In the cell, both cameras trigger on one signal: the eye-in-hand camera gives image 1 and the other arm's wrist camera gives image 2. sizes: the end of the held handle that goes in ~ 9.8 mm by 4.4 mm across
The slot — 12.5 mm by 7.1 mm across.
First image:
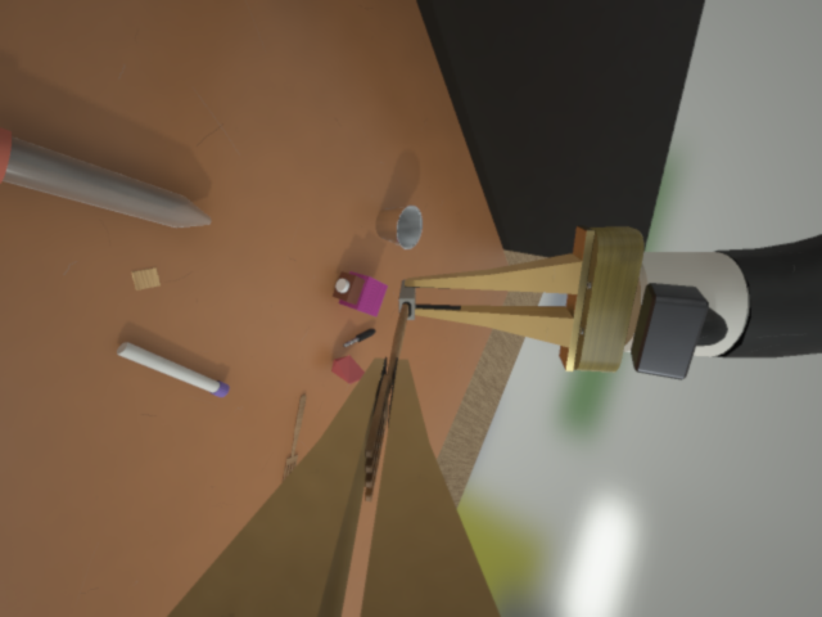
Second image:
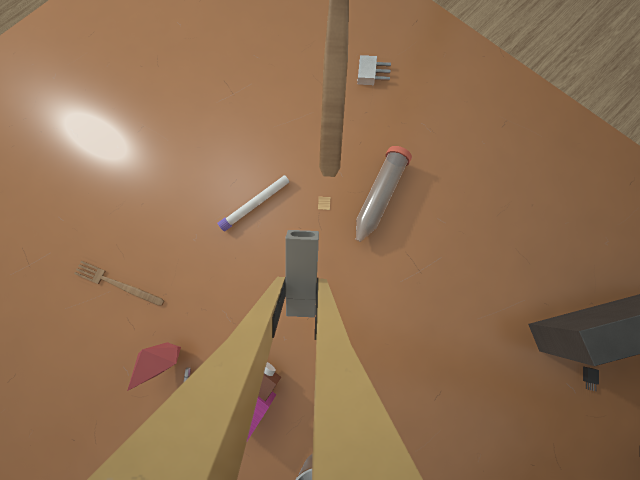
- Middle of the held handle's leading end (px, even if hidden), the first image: (405,308)
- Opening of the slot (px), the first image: (406,309)
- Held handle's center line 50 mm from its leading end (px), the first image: (397,344)
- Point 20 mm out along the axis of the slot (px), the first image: (405,320)
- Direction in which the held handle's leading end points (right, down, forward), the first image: [0.06, -0.35, 0.93]
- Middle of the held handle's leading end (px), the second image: (329,176)
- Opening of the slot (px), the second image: (302,234)
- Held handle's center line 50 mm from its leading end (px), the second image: (336,48)
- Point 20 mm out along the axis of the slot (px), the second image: (303,195)
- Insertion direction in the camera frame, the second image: [-0.04, 0.91, 0.40]
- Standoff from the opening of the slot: 30.0 mm
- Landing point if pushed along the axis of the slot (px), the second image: (325,235)
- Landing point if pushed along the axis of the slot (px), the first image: (406,293)
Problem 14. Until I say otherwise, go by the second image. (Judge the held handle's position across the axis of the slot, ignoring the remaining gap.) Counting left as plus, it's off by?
-11.7 mm
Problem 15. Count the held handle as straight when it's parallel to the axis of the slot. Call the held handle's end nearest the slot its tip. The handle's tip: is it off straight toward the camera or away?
Toward, by 2.3°.
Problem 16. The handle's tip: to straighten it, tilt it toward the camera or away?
Away, by 2.3°.
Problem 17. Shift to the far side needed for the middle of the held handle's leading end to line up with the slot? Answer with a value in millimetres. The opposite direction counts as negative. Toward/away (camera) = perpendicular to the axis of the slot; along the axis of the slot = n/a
0.6
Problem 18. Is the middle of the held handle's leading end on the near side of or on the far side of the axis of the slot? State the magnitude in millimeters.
Near side, 0.6 mm
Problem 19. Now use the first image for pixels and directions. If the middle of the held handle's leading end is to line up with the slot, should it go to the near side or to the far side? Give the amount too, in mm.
Far side, 11.7 mm
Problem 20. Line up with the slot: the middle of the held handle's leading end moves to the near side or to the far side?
Far side
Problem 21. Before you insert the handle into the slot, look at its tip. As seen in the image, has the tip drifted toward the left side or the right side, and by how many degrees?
The right side, 2.3 degrees
